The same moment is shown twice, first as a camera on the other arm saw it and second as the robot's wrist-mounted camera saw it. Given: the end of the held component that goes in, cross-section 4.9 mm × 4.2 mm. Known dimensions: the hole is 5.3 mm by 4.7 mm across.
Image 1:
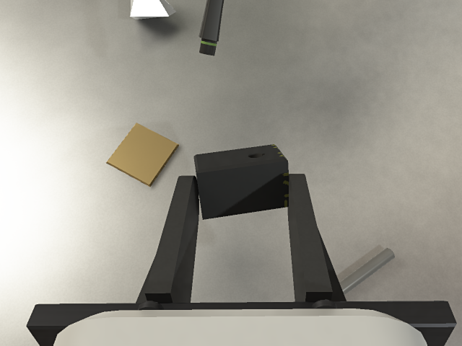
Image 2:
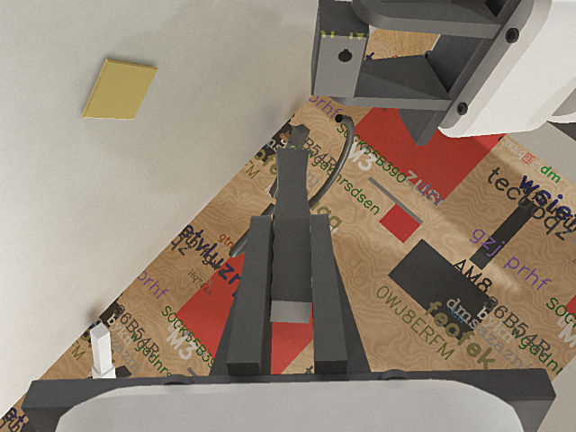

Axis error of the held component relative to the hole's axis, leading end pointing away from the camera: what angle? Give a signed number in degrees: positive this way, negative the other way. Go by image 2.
+17
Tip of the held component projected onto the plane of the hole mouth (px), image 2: x=293, y=78
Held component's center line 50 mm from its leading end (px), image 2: x=291, y=267
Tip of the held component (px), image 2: x=292, y=148

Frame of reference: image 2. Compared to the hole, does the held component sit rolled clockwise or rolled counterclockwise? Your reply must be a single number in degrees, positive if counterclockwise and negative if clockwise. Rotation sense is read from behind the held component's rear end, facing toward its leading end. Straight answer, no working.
-1

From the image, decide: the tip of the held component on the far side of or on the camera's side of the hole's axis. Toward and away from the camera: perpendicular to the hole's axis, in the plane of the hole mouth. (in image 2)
Far side

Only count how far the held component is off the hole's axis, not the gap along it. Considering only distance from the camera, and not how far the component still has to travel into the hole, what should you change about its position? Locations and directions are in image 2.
Move it closer to the camera

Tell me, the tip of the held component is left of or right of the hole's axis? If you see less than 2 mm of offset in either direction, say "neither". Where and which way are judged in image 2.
Left

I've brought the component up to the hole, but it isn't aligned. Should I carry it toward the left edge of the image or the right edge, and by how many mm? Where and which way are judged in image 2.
The right edge, 16.9 mm
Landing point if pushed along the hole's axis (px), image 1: x=216, y=144

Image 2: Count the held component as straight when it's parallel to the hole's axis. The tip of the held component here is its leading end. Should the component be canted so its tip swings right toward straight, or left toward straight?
Right

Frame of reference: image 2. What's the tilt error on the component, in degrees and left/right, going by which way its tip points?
2° left
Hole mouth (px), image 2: x=345, y=56
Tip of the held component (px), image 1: x=205, y=54
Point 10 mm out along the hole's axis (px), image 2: x=346, y=78
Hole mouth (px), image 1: x=255, y=155

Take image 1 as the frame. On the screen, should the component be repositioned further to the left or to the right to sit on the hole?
It should be repositioned further to the right.

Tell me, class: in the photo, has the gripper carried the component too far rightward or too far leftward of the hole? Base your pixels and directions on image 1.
It has carried it too far leftward.

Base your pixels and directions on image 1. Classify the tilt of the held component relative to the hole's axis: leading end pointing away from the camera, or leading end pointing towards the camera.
Towards
